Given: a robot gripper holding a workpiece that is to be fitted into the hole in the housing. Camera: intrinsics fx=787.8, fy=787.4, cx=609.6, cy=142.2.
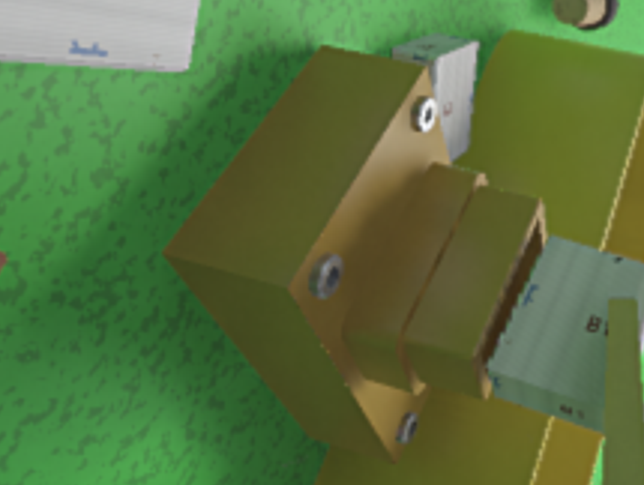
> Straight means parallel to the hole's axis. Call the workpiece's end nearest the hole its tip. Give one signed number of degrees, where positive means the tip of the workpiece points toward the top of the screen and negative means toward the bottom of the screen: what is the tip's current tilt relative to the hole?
3

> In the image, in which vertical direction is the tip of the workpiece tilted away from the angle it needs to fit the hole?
Up

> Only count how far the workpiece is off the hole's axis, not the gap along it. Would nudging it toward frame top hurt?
No
